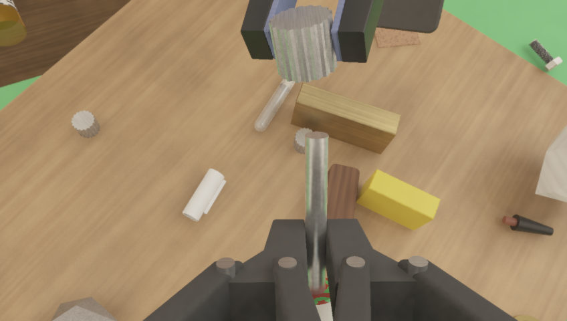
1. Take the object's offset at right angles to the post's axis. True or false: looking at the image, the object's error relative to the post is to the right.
False
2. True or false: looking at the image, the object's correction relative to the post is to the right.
True
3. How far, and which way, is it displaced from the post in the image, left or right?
2 mm left
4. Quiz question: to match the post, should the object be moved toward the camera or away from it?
Toward it
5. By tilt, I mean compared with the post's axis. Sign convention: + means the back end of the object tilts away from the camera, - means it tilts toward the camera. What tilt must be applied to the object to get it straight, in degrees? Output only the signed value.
+17
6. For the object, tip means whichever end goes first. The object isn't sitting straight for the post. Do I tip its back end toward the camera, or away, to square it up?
Away
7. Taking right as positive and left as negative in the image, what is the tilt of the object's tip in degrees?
8°
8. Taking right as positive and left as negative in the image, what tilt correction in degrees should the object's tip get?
-8°
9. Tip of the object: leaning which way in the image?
Right
